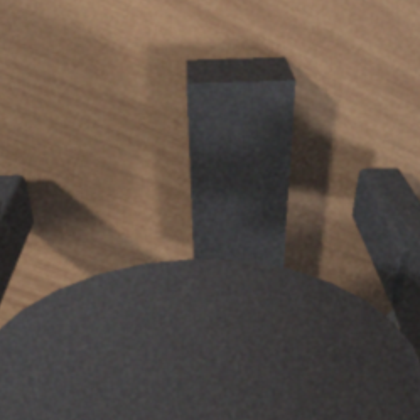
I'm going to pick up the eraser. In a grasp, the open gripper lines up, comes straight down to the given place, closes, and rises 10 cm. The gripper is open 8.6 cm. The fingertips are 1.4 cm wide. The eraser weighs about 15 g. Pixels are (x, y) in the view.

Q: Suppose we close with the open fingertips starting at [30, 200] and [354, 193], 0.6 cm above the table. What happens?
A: It's held firmly, and lifts cleanly.
